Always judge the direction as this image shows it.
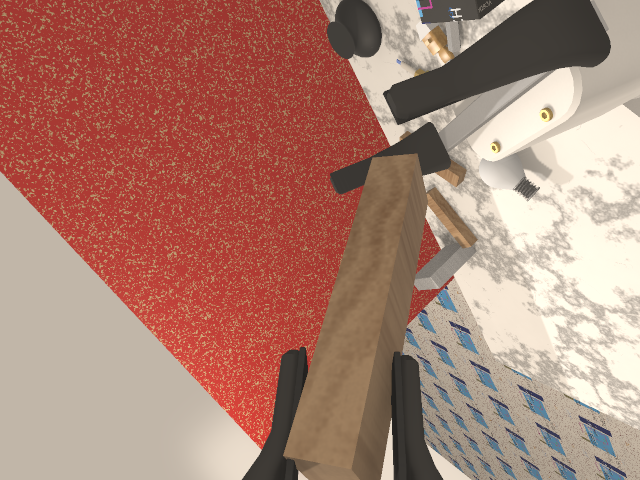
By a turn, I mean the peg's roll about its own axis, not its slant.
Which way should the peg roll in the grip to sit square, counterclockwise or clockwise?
Clockwise
